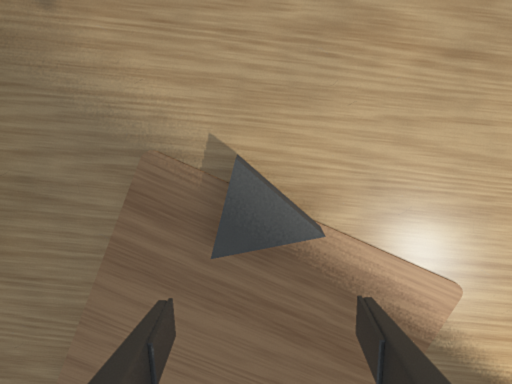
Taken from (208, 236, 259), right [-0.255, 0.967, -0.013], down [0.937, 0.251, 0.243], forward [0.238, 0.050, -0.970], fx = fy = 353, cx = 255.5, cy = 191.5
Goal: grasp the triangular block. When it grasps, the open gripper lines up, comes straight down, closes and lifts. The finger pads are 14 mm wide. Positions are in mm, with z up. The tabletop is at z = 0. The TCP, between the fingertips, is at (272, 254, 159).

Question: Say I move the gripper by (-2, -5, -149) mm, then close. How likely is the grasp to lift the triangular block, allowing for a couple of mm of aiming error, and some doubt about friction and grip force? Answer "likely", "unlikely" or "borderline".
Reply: borderline
